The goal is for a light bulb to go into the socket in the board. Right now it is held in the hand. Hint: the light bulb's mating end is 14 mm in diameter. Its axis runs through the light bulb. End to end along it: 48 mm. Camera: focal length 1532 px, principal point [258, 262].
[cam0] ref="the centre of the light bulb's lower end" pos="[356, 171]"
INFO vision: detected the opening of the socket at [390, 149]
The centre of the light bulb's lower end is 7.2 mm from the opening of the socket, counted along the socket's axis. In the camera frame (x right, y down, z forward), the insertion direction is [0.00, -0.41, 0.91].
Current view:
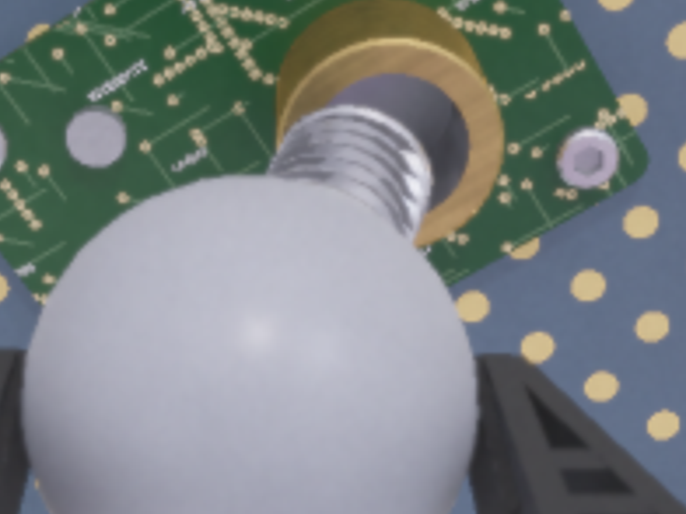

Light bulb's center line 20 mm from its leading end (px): [296, 301]
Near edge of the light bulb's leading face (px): [339, 103]
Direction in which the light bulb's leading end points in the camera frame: [0.28, -0.55, 0.79]
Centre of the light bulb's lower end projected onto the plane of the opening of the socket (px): [352, 143]
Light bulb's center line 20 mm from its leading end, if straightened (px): [371, 265]
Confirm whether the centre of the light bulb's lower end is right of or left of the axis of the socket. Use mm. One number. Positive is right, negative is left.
-3.3
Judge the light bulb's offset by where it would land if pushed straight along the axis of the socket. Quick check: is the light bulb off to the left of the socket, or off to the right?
It's off to the left.
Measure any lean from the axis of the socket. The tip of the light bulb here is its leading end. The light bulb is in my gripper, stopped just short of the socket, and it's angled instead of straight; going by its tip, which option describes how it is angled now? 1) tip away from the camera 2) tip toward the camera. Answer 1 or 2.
2
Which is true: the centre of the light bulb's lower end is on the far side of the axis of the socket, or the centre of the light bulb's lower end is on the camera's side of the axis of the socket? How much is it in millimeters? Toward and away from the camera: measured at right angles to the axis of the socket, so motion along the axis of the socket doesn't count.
1.3 mm to the camera's side
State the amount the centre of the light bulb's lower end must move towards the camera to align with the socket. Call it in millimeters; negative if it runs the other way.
-1.3
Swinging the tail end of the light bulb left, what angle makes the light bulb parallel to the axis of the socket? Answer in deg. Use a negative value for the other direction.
-18
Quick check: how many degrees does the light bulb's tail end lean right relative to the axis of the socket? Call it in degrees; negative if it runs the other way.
-18
